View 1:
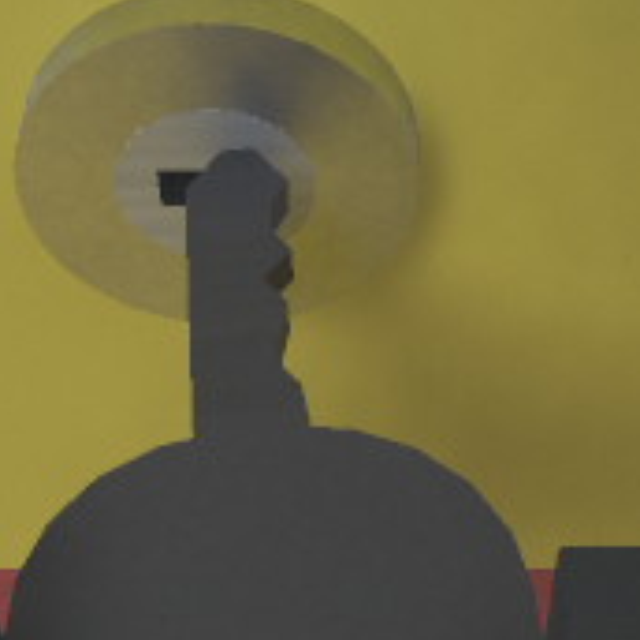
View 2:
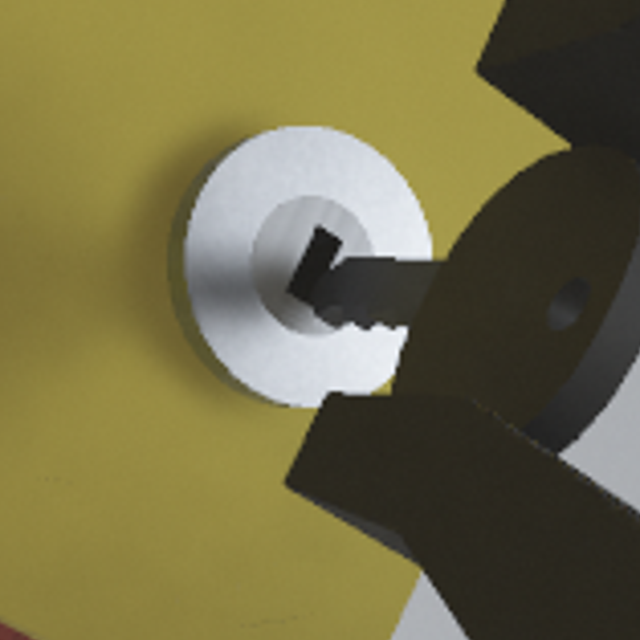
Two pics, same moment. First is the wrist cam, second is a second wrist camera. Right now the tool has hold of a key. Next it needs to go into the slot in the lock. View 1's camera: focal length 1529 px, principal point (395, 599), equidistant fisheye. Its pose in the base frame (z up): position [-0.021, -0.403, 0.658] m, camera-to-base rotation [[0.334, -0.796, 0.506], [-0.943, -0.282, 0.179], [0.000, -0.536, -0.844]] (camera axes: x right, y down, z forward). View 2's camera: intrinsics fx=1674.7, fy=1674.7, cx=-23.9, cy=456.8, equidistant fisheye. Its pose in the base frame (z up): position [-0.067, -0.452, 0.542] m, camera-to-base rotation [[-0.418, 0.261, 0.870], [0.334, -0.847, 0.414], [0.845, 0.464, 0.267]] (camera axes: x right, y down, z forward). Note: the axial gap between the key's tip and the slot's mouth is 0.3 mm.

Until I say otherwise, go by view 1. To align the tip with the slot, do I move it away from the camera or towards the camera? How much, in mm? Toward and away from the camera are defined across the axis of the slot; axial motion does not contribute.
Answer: Away, 2.2 mm
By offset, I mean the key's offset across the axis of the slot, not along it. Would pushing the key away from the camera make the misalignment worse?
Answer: No
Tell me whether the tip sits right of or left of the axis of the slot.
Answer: Right
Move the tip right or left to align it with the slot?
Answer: Left
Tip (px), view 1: (238, 164)
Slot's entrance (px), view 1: (214, 187)
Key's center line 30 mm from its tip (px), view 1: (267, 601)
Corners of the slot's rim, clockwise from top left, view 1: (156, 170), (268, 167), (271, 203), (162, 206)
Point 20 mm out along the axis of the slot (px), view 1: (185, 451)
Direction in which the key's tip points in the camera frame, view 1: [-0.11, -0.85, 0.52]
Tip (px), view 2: (326, 293)
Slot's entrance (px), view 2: (314, 265)
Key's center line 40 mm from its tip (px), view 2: (582, 316)
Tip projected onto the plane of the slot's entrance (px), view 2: (324, 293)
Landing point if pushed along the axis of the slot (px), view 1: (239, 161)
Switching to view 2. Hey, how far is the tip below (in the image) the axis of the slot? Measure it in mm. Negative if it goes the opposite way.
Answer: 2.5
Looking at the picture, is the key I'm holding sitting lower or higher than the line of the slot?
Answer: lower
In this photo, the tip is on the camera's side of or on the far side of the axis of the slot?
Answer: Far side
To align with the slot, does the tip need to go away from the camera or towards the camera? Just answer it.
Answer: Towards
